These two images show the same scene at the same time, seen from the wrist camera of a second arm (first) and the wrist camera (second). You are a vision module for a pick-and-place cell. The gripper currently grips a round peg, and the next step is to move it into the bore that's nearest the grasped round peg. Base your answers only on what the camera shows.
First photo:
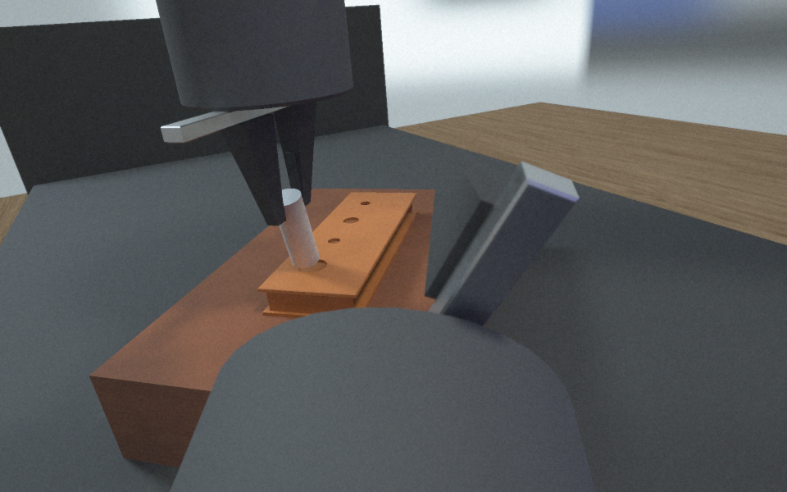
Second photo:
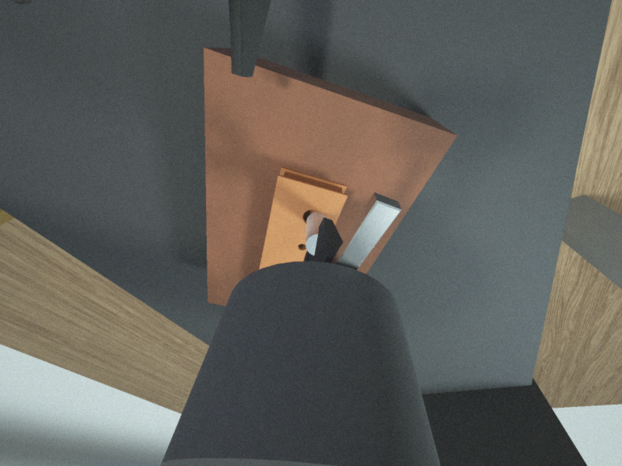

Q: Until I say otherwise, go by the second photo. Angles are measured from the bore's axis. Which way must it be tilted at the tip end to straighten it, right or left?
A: right
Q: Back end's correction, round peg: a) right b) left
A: b
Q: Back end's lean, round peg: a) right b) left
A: a
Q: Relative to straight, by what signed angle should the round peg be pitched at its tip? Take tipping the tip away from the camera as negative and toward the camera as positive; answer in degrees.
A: +15°
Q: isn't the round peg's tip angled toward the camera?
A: no
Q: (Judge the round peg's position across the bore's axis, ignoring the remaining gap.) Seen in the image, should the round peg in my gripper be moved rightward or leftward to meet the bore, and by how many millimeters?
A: Leftward, 3.6 mm
